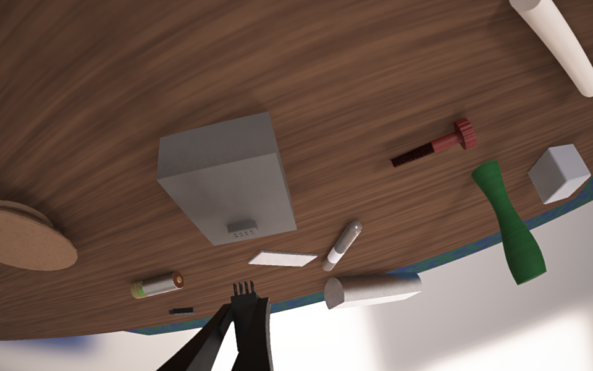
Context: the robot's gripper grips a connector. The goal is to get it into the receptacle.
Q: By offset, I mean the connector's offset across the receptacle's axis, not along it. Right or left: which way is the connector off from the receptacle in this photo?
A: It's off to the left.

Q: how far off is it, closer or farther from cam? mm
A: farther, 1.9 mm
